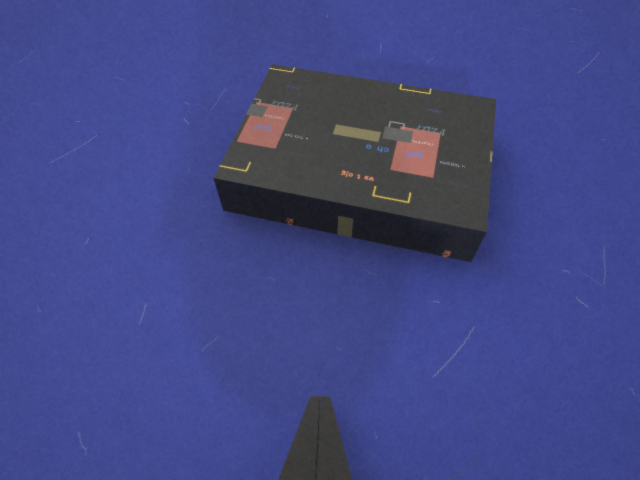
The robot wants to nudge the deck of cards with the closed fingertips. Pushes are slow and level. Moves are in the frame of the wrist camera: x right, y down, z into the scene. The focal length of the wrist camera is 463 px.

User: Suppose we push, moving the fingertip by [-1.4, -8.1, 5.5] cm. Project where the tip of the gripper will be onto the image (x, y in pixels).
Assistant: [284, 145]

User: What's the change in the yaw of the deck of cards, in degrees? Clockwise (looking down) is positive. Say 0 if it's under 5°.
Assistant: 32
